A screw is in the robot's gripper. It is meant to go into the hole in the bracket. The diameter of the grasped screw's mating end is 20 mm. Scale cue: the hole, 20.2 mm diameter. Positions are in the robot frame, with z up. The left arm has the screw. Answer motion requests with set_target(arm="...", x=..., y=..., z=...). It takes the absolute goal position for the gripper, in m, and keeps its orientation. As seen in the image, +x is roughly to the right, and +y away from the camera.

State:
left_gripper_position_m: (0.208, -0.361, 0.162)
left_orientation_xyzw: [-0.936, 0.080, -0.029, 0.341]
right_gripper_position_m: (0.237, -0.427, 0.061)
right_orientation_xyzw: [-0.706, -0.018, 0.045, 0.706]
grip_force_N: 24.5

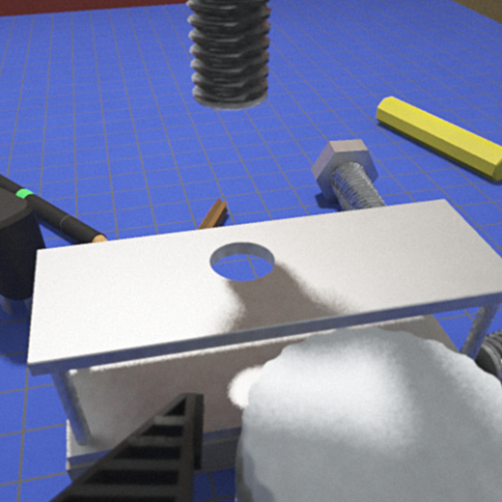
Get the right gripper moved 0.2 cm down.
set_target(arm="right", x=0.237, y=-0.427, z=0.059)
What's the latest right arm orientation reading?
[-0.706, -0.018, 0.045, 0.706]
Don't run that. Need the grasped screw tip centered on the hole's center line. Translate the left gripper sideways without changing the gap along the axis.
set_target(arm="left", x=0.212, y=-0.370, z=0.162)
